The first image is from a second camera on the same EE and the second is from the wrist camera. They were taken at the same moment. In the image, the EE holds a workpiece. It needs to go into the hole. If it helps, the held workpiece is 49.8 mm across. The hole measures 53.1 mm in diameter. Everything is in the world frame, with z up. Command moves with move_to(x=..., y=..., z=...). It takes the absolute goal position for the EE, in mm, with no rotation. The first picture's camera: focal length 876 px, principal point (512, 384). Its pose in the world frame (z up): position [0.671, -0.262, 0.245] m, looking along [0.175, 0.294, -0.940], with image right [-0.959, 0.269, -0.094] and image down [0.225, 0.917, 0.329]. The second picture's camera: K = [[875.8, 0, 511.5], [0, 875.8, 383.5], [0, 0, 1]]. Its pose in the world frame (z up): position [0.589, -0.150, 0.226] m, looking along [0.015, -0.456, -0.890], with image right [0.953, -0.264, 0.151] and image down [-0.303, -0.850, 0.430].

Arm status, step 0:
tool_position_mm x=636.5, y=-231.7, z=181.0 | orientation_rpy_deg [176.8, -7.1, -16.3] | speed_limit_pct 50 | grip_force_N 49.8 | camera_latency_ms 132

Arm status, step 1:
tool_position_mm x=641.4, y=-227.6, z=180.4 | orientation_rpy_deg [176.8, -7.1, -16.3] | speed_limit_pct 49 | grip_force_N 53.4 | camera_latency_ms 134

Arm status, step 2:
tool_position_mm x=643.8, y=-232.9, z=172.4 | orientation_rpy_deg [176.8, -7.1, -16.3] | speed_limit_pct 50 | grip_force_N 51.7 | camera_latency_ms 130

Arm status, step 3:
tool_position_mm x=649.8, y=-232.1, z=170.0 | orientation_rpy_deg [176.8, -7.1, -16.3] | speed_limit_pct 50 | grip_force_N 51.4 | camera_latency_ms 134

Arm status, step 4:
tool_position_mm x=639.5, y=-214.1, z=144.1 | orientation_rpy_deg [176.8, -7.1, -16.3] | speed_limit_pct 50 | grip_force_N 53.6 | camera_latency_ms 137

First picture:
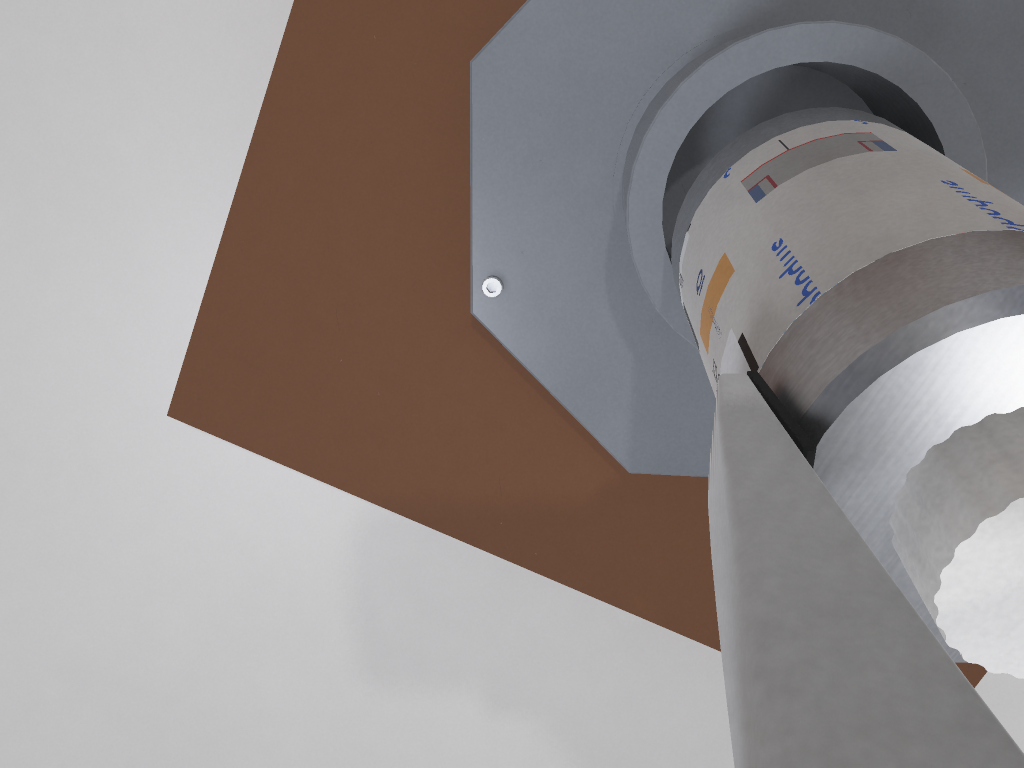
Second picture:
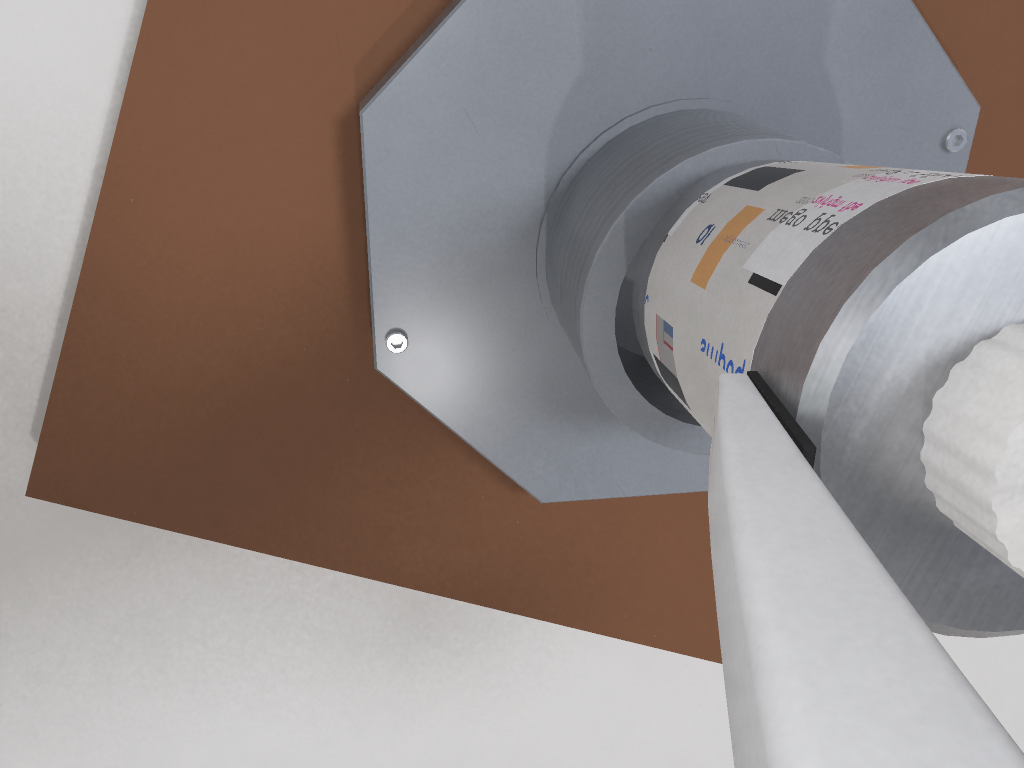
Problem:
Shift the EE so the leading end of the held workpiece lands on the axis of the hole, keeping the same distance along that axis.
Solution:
move_to(x=637.8, y=-219.0, z=144.1)

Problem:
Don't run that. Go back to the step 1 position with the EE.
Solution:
move_to(x=641.4, y=-227.6, z=180.4)
